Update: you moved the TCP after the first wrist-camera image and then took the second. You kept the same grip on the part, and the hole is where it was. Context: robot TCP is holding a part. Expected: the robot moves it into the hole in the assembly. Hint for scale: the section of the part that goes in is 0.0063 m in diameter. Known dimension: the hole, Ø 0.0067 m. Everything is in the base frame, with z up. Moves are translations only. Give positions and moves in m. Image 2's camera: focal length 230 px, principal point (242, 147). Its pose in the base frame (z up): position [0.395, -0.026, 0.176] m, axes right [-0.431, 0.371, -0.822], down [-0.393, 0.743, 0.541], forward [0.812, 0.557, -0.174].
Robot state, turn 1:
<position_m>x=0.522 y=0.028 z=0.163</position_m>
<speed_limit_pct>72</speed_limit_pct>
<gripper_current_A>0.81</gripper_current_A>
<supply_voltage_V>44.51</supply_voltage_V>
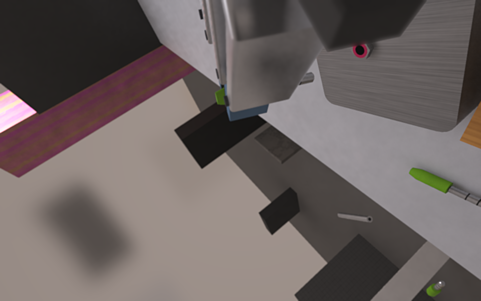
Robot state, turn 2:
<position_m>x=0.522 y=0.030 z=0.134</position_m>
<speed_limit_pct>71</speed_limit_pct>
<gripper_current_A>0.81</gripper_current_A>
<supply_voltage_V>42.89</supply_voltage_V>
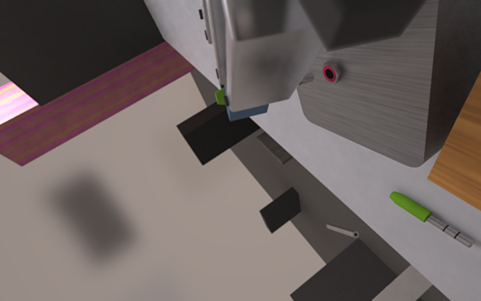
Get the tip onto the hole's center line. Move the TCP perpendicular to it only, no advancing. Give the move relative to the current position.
x=-0.007 y=0.001 z=0.000
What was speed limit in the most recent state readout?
71%
